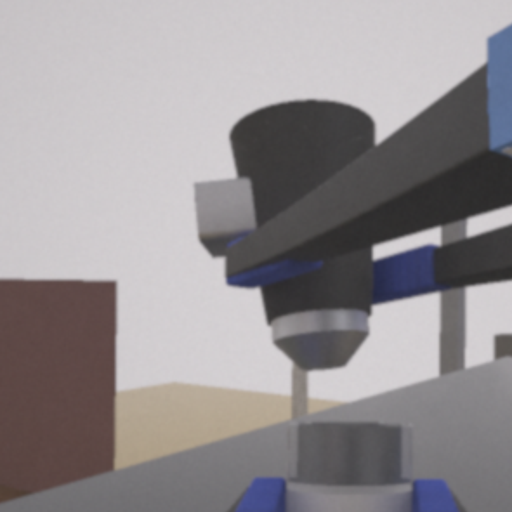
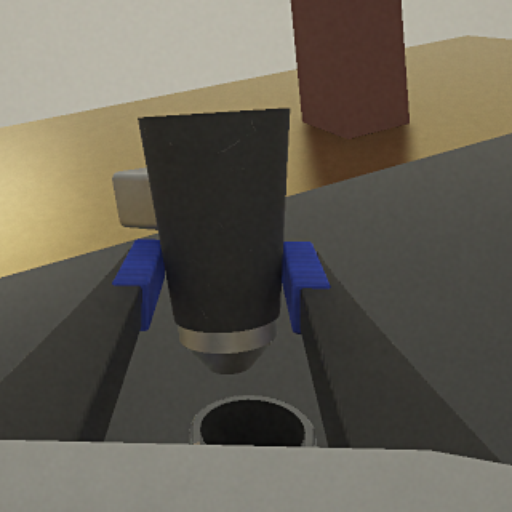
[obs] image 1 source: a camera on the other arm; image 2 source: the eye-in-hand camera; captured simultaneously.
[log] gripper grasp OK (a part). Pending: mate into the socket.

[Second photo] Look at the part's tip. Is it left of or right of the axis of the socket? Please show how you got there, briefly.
Tip at [230, 364], socket at [252, 428]
Gap along the axis ≈ 11.7 mm
Pushed straight in, it lands at [230, 419]
Its miss has a component of 22.3 px left
Scale that way ≈ 4.65 px/mm
Offset = 22.3 / 4.65 = 4.8 mm
Answer: Left
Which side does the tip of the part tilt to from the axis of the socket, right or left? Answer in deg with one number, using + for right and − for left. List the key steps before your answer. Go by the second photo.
Tip at [230, 364]
50 mm back along its center line: [215, 134]
If it were straight, that would be at [230, 135]
The difference has a component of 16.0 px left
At about 4.48 px/mm, that's 16.0 / 4.48 = 3.6 mm
Its back end leans asin(3.6 / 50) = 4° that way, so its tip points right
Answer: 4
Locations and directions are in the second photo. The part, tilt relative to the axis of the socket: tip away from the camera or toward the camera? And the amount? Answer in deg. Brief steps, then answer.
If it were straight, the part would be seen about 64° from end-on
It's seen about 69° from end-on
Its back end leans 69 - 64 = 5° away from the camera, so its tip points toward the camera
Answer: Toward, 5 degrees
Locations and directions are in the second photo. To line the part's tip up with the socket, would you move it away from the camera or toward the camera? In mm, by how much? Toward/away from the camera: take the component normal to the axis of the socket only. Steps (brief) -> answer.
The second photo: tip at [230, 364], socket at [252, 428]
The first photo: tip at [323, 367], socket at [349, 423]
Let g be the gap along the axis, d the offset away from the second photo's camera, and s the offset to the right in the second photo
s ≈ -4.8 mm
In the second photo it looks 11.7 mm out along the axis: 0.86 g + 0.51 d + 0.01 s = 11.7
In the first photo it looks 11.7 mm out along the axis: 1.0 g + 0.01 d = 11.7
Solving: g = 11.7 mm, d = 3.4 mm
Answer: Toward, 3.4 mm
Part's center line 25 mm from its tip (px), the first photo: [314, 257]
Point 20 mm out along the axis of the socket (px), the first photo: [350, 330]
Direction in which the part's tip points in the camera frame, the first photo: [0.10, 0.97, -0.22]
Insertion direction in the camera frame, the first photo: [-0.01, 0.98, -0.20]
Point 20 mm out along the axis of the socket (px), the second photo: [252, 333]
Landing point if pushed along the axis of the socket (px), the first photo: [323, 422]
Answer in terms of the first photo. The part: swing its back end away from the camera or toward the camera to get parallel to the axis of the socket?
Toward
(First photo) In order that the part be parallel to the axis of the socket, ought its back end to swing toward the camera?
Yes
